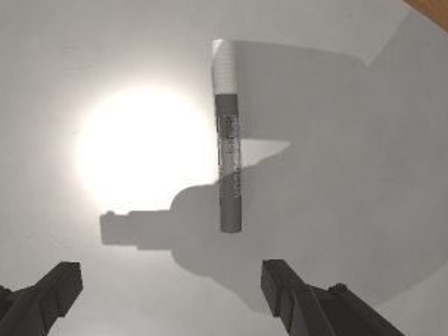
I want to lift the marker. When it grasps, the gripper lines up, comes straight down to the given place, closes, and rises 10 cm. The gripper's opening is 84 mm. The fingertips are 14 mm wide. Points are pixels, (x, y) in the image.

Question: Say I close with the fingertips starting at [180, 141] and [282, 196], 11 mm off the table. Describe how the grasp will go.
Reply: It slips out of the fingers as they lift.
